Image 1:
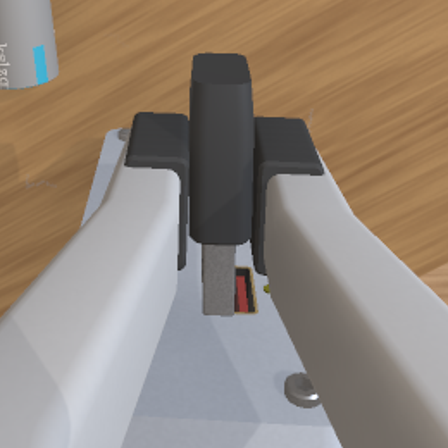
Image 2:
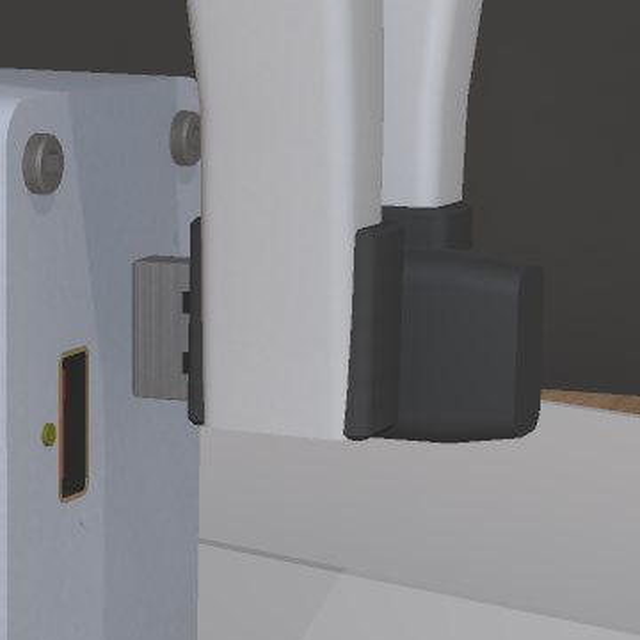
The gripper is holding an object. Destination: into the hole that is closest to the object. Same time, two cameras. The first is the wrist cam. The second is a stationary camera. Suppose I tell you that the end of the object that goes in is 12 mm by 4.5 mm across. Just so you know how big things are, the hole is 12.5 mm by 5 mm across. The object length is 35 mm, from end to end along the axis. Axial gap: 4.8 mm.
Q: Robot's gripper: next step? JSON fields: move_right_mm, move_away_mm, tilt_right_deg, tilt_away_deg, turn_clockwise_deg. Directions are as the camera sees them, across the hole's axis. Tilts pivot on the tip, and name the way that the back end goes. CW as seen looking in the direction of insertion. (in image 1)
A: {"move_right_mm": 3.0, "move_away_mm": 8.8, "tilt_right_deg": 1, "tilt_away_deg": 1, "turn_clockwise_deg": 0}

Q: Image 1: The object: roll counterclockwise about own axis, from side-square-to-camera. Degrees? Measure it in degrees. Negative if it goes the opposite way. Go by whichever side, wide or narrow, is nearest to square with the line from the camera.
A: 2.5
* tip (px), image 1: x=217, y=291
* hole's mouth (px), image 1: x=236, y=288
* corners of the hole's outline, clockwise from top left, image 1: x=219, y=266, x=249, y=268, x=255, y=313, x=222, y=311
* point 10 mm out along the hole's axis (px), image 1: x=238, y=232
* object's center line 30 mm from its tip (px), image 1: x=220, y=102
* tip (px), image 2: x=141, y=326
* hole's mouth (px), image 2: x=73, y=424
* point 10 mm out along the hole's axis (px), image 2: x=177, y=434
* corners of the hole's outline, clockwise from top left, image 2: x=61, y=358, x=86, y=350, x=85, y=489, x=61, y=499
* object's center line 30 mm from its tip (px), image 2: x=469, y=347
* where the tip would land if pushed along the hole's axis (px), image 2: x=91, y=321
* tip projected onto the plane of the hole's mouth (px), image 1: x=216, y=320

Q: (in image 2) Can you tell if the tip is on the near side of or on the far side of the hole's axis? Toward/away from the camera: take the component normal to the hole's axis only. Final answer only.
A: far side

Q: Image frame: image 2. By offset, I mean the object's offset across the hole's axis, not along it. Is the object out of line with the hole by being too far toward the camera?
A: No
